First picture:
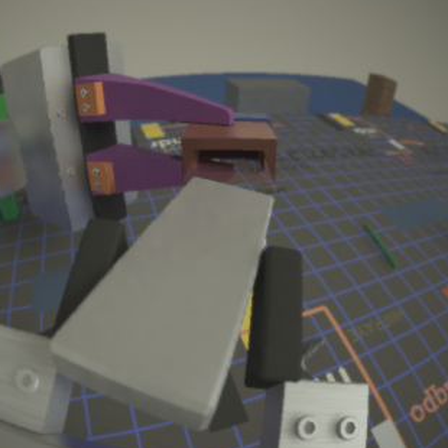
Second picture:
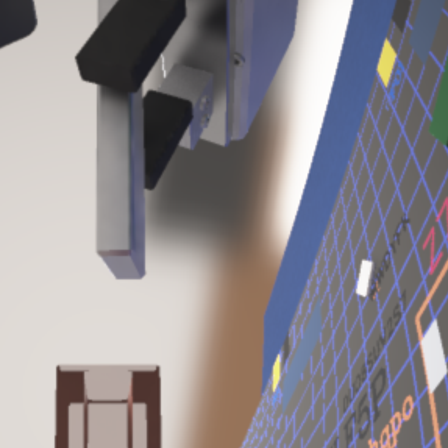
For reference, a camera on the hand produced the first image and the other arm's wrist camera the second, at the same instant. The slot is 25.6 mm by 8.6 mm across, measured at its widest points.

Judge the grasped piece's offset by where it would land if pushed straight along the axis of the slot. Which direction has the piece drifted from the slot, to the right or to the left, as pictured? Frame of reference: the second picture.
It has drifted to the right.
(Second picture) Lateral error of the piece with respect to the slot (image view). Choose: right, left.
Right
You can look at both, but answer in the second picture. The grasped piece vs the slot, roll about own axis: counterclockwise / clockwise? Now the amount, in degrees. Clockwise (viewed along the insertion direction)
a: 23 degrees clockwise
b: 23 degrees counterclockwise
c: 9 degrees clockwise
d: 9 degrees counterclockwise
c
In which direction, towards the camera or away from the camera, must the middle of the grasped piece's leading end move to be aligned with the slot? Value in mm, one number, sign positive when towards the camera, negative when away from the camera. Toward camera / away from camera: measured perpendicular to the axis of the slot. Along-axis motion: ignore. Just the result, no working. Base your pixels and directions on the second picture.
0.6
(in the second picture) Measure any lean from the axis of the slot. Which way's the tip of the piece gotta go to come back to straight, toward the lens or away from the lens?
Toward
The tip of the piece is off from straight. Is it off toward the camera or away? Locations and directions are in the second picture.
away
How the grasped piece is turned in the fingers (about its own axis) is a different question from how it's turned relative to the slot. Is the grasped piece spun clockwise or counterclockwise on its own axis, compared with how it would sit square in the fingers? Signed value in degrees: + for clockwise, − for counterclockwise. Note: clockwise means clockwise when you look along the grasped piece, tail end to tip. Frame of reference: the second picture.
0
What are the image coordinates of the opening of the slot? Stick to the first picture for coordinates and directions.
(229,161)
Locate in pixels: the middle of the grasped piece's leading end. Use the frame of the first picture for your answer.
(231,196)
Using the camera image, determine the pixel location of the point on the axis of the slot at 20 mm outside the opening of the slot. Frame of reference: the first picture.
(229,179)
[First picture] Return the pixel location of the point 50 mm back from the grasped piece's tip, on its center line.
(168,311)
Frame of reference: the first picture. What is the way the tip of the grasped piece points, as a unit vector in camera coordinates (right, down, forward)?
[0.35, -0.54, 0.76]
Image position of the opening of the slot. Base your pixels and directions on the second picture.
(107,387)
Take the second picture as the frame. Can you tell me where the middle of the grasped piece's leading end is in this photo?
(122,268)
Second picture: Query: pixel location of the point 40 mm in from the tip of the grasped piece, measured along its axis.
(121,101)
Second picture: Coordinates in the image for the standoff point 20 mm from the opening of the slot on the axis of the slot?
(107,292)
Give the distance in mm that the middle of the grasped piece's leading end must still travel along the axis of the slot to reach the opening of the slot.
25.6 mm
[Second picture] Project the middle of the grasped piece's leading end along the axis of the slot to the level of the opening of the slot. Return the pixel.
(123,387)
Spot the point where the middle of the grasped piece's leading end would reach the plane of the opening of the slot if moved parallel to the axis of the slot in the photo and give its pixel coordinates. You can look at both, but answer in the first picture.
(230,169)
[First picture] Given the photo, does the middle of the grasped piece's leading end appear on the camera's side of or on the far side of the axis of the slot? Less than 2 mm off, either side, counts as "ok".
Far side
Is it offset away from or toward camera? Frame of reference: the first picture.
Away
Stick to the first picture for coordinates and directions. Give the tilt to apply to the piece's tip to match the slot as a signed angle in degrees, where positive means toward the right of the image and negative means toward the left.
-12°
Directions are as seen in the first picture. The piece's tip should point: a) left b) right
a
